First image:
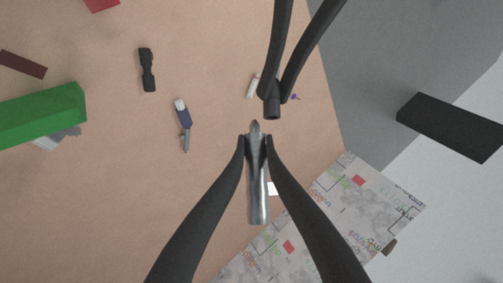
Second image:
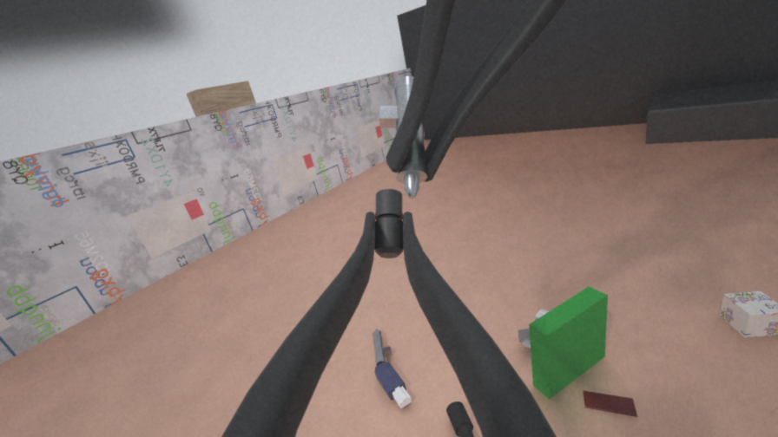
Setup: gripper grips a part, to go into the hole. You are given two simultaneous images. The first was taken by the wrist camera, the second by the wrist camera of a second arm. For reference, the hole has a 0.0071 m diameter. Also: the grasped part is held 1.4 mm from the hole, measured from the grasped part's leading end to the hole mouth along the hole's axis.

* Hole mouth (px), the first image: (271, 117)
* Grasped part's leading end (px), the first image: (254, 119)
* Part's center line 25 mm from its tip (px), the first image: (255, 163)
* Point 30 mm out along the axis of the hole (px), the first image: (273, 169)
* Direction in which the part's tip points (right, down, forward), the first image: [-0.03, -0.98, 0.22]
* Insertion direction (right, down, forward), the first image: [-0.01, -0.98, 0.19]
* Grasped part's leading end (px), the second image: (412, 197)
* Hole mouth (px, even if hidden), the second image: (388, 195)
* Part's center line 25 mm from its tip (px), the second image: (410, 143)
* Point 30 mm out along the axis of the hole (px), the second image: (388, 131)
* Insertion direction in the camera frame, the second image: [0.00, 0.92, -0.40]
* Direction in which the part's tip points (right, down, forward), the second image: [0.01, 0.93, -0.37]
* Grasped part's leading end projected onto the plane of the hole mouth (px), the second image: (412, 200)
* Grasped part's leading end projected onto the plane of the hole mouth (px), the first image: (254, 117)
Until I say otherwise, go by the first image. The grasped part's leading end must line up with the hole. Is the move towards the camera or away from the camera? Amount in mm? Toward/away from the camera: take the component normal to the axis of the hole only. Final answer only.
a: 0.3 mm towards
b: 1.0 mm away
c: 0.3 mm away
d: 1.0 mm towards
b
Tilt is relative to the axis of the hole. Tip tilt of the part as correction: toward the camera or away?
As correction, the tip should be tilted 2° toward the camera.
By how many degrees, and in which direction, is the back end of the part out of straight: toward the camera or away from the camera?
2°, toward the camera
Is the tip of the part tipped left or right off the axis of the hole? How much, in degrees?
2 degrees left
